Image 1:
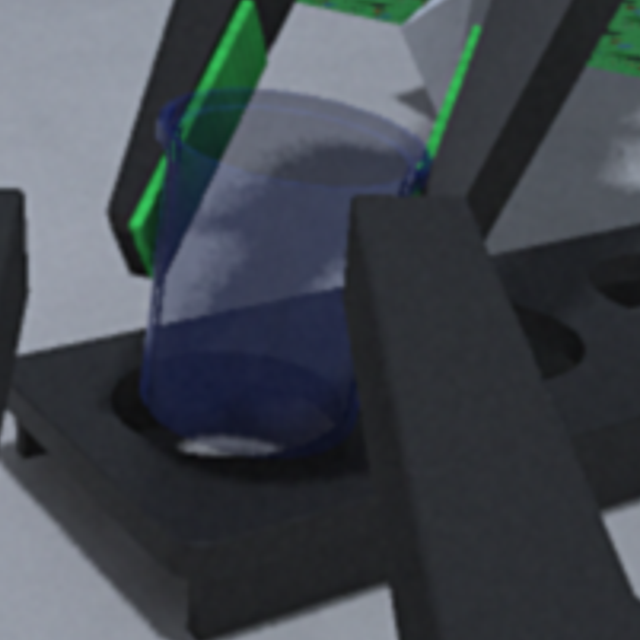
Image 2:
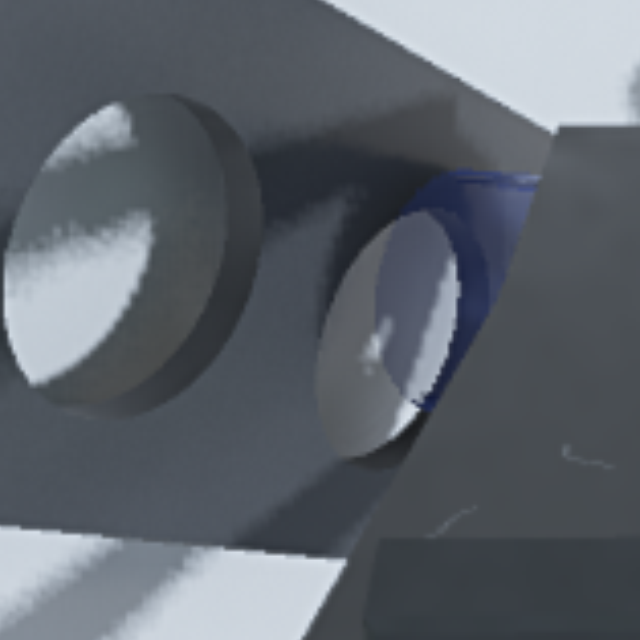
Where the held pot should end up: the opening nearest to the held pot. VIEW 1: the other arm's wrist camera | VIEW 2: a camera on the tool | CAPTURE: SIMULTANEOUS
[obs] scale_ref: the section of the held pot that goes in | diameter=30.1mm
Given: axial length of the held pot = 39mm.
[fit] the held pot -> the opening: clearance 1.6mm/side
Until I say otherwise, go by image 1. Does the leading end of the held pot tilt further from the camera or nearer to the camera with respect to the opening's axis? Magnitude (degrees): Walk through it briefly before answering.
Leading end at x=248, y=399
30 mm back along its center line: x=284, y=199
If it were straight, that would be at x=256, y=192
The difference has a component of 4.1 px nearer to the camera
At about 2.48 px/mm, that's 4.1 / 2.48 = 1.7 mm
Its tail end leans asin(1.7 / 30) = 3° that way, so its leading end points further from the camera
=> 3° further
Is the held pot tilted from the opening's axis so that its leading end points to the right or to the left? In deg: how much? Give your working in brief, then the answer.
Leading end at x=248, y=399
30 mm back along its center line: x=284, y=199
If it were straight, that would be at x=256, y=192
The difference has a component of 27.6 px to the right
At about 7.73 px/mm, that's 27.6 / 7.73 = 3.6 mm
Its tail end leans asin(3.6 / 30) = 7° that way, so its leading end points to the left
=> 7° left
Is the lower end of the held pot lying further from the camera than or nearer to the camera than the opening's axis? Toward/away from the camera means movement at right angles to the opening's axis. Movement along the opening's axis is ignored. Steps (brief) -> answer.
Image 1: leading end at x=248, y=399, opening at x=225, y=399
Image 2: leading end at x=456, y=291, opening at x=408, y=340
Let g be the gap along the axis, d the offset away from image 1's camera, and s the offset to the right in image 1
s ≈ 3.1 mm
In image 1 it looks 0.2 mm out along the axis: 0.89 g + 0.45 d = 0.2
In image 2 it looks -7.6 mm across the axis (down is positive): 0.85 d - 0.53 s = -7.6
Solving: g = 3.8 mm, d = -7.0 mm
=> Nearer
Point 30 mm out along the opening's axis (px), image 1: x=232, y=201
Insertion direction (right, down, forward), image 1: [-0.02, 0.92, 0.40]
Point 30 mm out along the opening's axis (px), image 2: x=612, y=407
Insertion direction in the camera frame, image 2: [-0.84, -0.24, 0.48]
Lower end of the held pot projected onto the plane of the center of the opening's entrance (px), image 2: x=432, y=284
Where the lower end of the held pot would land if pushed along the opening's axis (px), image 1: x=247, y=423
